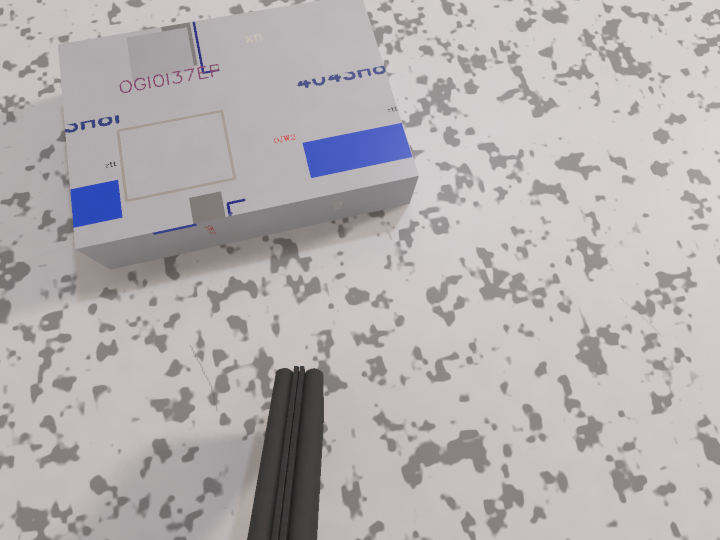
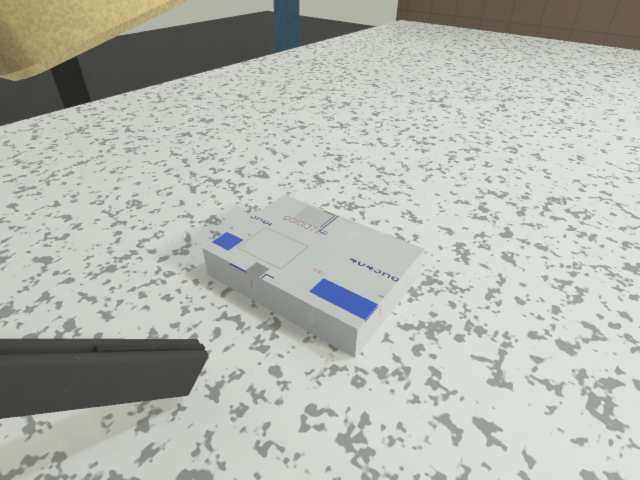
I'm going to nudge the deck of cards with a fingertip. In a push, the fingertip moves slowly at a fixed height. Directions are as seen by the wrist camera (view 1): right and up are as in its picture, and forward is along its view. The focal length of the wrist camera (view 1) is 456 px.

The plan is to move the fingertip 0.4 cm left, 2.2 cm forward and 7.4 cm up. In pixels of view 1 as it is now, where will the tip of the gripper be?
[297, 111]

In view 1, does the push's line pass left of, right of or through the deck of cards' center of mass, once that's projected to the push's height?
Right of it

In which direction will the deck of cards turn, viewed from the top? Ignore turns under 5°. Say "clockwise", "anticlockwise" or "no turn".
anticlockwise

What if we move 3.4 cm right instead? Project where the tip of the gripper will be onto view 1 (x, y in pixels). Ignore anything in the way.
[443, 392]

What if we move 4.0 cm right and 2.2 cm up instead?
[468, 298]
